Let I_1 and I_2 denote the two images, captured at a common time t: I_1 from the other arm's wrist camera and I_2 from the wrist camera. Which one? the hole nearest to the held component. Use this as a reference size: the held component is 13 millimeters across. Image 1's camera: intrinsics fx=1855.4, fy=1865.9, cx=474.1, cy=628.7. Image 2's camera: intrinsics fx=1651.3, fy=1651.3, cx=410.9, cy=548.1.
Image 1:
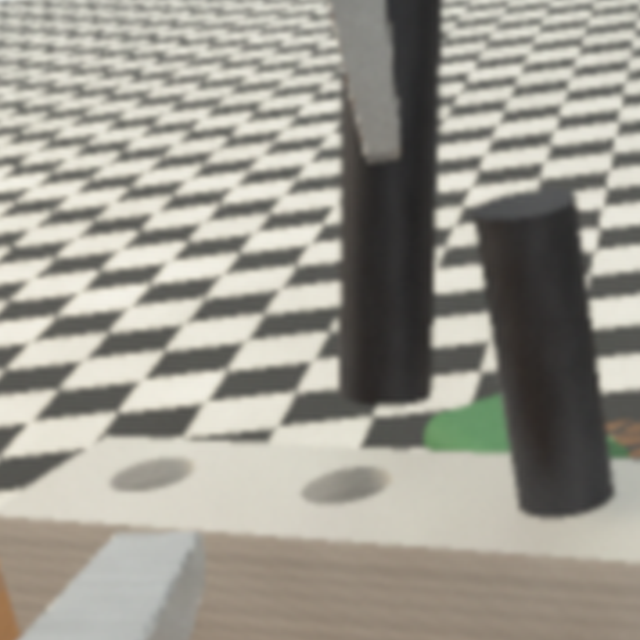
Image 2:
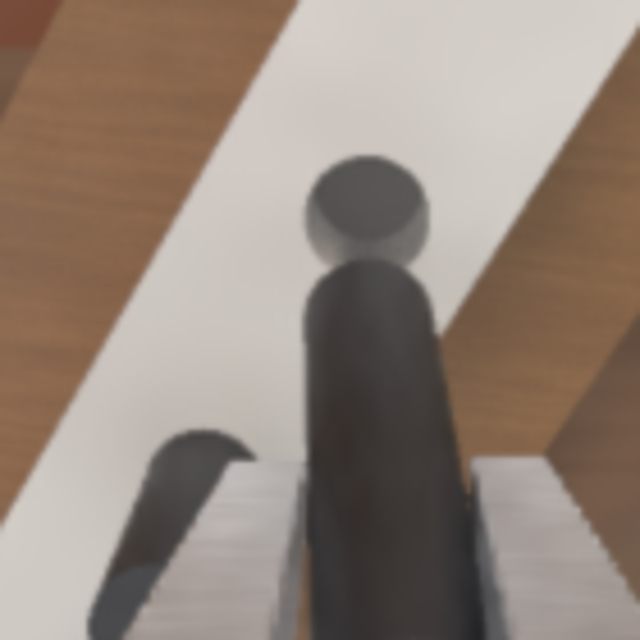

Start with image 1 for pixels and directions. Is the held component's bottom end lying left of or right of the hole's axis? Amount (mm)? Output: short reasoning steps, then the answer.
Tip at (385, 393), hole at (346, 485)
Gap along the axis ≈ 12.3 mm
Pushed straight in, it lands at (400, 475)
Its miss has a component of 54.6 px right
Scale that way ≈ 7.06 px/mm
Offset = 54.6 / 7.06 = 7.7 mm
Answer: Right, 7.7 mm
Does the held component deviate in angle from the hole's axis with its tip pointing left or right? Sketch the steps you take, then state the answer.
Tip at (385, 393)
50 mm back along its center line: (391, 13)
If it were straight, that would be at (316, 21)
The difference has a component of 76.1 px right
At about 7.83 px/mm, that's 76.1 / 7.83 = 9.7 mm
Its back end leans asin(9.7 / 50) = 11° that way, so its tip points left
Answer: Left
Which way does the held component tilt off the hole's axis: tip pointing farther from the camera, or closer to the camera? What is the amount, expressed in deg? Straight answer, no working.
Closer, 2 degrees
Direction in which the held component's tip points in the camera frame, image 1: [-0.04, 0.92, 0.39]
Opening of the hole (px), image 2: (367, 219)
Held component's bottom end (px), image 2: (368, 320)
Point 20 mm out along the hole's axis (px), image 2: (365, 257)
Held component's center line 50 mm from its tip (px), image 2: (397, 604)
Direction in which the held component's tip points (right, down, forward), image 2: [-0.07, -0.53, 0.84]
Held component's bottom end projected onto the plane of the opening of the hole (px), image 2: (369, 292)
